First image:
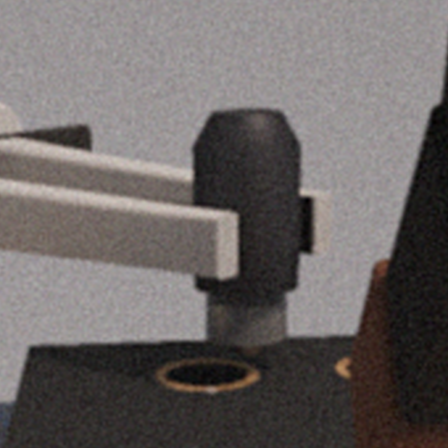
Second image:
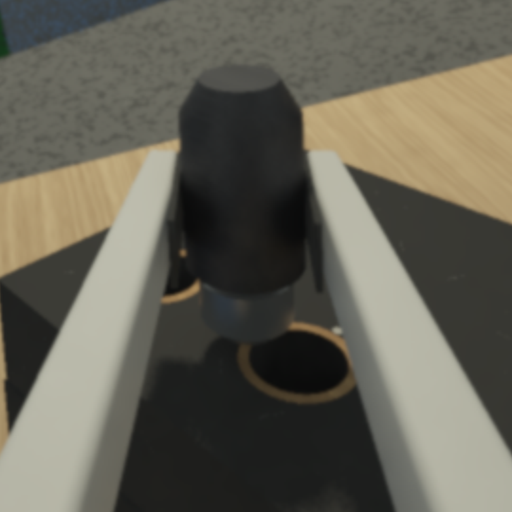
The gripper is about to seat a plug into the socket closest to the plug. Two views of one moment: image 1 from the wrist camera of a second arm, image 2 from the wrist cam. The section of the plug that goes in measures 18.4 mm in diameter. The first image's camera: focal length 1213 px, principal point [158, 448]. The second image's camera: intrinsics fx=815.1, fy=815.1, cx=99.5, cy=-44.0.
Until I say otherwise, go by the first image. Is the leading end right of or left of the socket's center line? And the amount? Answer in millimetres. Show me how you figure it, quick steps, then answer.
Leading end at [246, 346], socket at [206, 374]
Gap along the axis ≈ 5.0 mm
Pushed straight in, it lands at [246, 367]
Its miss has a component of 39.4 px right
Scale that way ≈ 4.46 px/mm
Offset = 39.4 / 4.46 = 8.8 mm
Answer: 8.8 mm right

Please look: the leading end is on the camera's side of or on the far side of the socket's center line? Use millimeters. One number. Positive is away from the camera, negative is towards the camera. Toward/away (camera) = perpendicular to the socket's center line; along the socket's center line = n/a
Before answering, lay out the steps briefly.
The first image: leading end at [246, 346], socket at [206, 374]
The second image: leading end at [247, 323], socket at [298, 360]
Let g be the gap along the axis, d the offset away from the first image's camera, and s the offset to the right in the first image
s ≈ 8.8 mm
In the first image it looks 6.2 mm out along the axis: 0.95 g + 0.3 d - 0.01 s = 6.2
In the second image it looks -9.7 mm across the axis (right is positive): -0.7 d - 0.72 s = -9.7
Solving: g = 5.1 mm, d = 4.8 mm
Answer: 4.8
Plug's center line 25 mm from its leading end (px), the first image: [246, 235]
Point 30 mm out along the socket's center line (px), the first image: [205, 240]
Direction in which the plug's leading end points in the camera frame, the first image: [0.02, 0.93, 0.36]
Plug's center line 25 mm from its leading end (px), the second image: [243, 207]
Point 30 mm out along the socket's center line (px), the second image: [295, 216]
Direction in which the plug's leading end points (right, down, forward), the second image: [0.06, 0.98, 0.18]
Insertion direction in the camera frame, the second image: [0.06, 0.98, 0.18]
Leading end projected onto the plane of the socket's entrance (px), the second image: [247, 346]
